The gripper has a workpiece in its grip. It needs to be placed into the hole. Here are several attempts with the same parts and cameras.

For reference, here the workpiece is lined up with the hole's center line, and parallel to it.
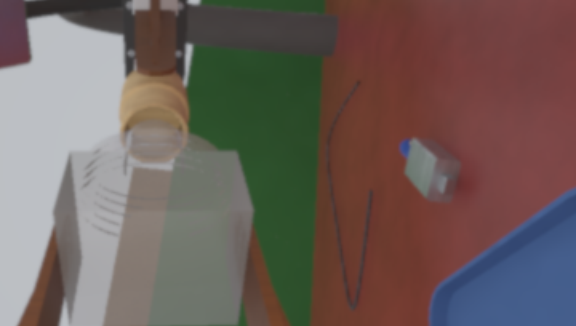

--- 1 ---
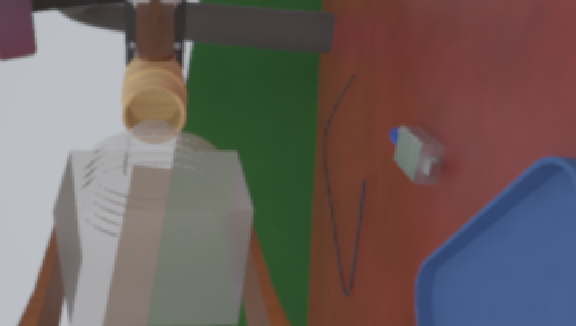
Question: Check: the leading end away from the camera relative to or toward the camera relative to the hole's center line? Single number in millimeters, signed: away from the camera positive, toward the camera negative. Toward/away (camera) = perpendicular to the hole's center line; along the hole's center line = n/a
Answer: 0.3
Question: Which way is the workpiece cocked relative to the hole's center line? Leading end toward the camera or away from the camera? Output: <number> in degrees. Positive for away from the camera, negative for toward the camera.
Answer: 0.0
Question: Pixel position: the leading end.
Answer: (154, 143)
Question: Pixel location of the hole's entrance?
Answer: (154, 116)
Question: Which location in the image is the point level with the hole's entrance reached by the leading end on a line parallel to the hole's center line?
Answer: (154, 117)
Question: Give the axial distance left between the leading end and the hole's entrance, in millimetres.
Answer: 24.5

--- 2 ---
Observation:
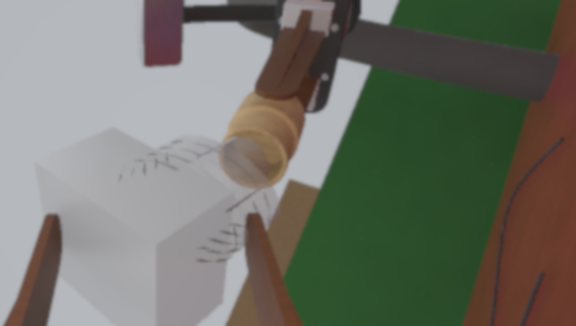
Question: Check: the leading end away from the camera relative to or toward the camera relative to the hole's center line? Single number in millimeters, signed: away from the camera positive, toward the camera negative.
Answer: -5.0
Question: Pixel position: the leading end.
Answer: (246, 163)
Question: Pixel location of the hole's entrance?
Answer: (252, 159)
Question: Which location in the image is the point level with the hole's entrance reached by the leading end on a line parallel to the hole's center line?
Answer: (252, 149)
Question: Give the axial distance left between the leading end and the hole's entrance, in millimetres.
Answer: 11.7

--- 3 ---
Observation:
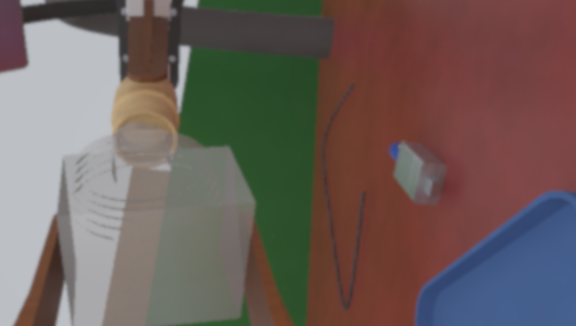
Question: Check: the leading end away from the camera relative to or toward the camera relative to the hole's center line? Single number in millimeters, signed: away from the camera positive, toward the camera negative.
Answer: -4.5
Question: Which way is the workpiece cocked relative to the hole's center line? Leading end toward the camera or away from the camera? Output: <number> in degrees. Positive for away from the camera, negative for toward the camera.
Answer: 1.1
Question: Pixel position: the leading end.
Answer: (138, 145)
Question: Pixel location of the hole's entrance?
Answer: (144, 141)
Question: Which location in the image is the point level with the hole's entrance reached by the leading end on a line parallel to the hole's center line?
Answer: (139, 132)
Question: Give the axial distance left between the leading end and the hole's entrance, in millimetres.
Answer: 11.5

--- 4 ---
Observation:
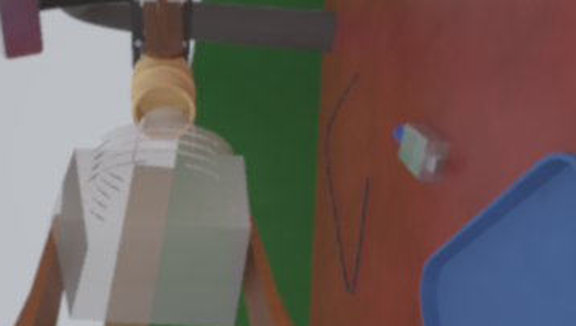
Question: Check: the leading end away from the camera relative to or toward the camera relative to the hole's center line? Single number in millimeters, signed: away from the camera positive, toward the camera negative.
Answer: -5.7
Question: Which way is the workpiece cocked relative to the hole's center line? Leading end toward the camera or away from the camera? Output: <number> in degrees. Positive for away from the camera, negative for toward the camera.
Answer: -6.1
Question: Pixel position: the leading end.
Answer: (166, 130)
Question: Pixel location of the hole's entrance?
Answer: (163, 113)
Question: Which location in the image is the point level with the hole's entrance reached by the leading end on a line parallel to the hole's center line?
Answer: (165, 102)
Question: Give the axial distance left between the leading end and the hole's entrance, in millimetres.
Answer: 27.6

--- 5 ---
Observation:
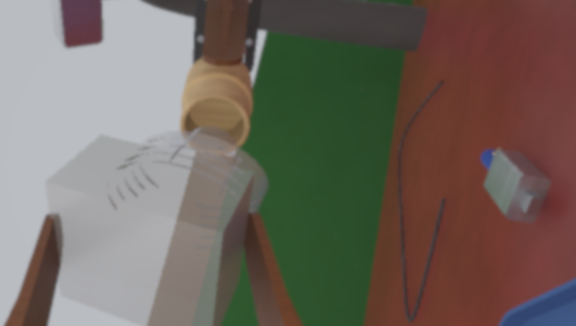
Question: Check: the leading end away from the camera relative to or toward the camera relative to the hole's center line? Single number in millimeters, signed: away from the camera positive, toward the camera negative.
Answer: 5.6
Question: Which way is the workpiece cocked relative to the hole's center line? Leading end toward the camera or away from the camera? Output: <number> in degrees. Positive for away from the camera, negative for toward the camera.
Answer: 2.5
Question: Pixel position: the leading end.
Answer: (213, 150)
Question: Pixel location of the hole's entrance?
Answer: (214, 126)
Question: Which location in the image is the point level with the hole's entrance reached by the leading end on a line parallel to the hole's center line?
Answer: (214, 138)
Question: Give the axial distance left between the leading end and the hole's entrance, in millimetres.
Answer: 9.9

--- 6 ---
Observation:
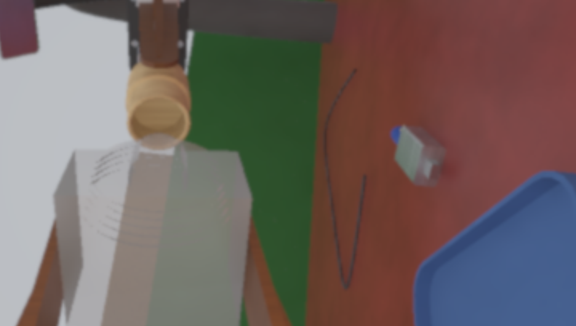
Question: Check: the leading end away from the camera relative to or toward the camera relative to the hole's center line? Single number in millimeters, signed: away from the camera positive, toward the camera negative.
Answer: 2.5
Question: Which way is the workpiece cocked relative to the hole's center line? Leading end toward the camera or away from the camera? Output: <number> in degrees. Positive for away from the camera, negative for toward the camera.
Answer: 9.3
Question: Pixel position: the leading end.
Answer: (159, 157)
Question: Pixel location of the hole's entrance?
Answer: (158, 124)
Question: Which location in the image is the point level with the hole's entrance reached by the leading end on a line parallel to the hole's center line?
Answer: (158, 128)
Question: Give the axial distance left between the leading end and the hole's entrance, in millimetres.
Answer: 25.2

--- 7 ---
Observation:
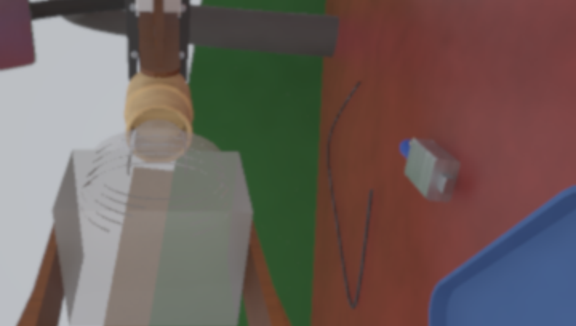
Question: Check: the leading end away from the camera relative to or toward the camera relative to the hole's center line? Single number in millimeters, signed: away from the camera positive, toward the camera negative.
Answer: -2.2
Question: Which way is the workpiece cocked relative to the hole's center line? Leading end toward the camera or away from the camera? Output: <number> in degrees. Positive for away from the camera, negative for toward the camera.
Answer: 0.0
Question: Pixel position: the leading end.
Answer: (158, 142)
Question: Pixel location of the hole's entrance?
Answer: (158, 136)
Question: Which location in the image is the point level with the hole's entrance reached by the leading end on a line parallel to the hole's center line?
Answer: (158, 131)
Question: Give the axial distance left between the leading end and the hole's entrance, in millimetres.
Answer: 9.9
